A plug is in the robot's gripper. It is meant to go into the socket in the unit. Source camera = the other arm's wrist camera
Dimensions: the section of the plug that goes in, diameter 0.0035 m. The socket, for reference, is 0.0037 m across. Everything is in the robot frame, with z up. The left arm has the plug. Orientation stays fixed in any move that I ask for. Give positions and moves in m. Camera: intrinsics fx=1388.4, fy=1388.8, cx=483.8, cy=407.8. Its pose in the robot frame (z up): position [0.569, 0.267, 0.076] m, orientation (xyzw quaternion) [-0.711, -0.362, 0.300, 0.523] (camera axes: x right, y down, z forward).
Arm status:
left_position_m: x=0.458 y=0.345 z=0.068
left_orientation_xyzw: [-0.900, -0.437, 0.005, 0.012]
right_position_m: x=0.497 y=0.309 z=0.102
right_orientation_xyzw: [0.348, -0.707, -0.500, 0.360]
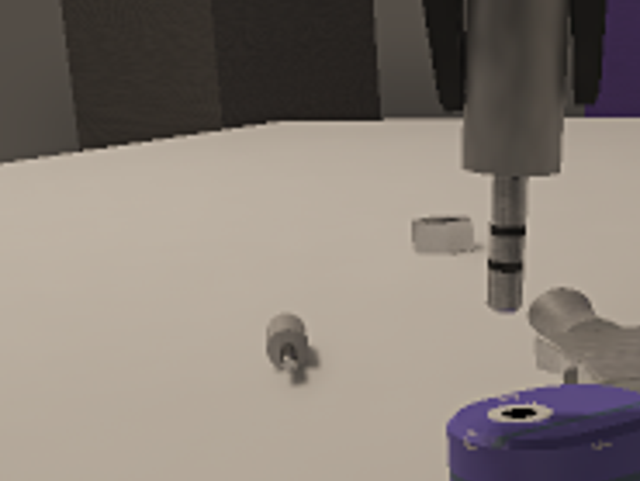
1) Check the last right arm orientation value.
[0.348, -0.707, -0.500, 0.360]
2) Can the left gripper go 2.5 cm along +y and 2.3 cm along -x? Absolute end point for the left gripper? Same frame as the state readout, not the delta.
x=0.435 y=0.370 z=0.068
